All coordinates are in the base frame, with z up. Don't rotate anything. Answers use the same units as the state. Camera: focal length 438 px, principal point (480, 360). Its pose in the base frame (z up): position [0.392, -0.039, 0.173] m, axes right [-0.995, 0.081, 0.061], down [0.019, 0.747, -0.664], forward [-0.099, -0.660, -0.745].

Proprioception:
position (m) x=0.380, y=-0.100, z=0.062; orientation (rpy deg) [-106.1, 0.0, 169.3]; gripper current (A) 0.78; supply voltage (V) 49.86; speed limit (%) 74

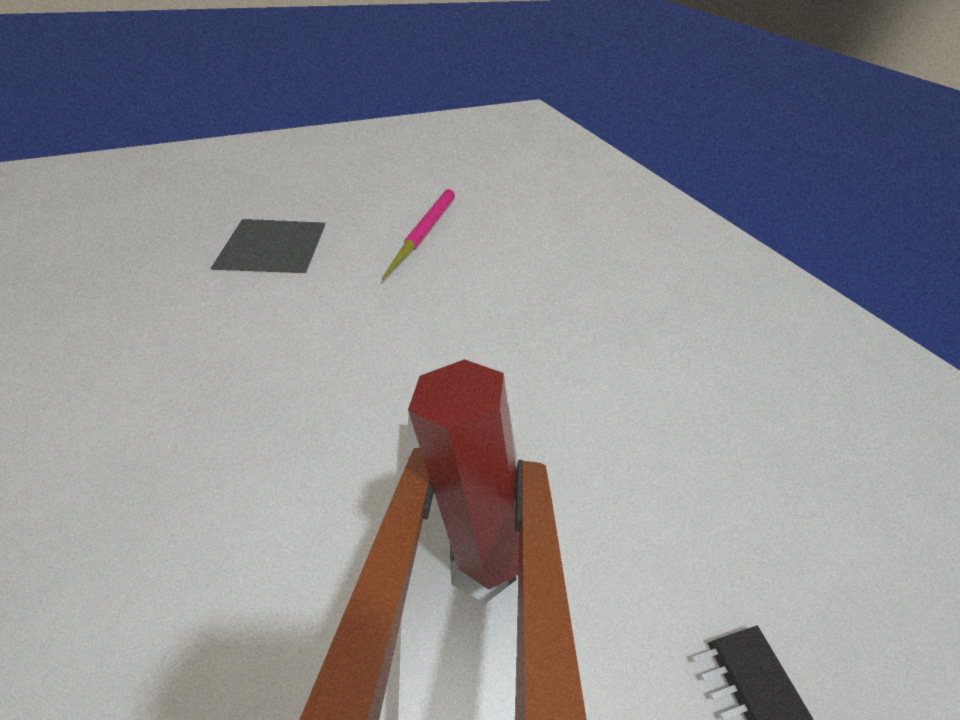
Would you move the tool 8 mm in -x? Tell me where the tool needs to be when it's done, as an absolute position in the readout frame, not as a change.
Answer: x=0.372, y=-0.100, z=0.062
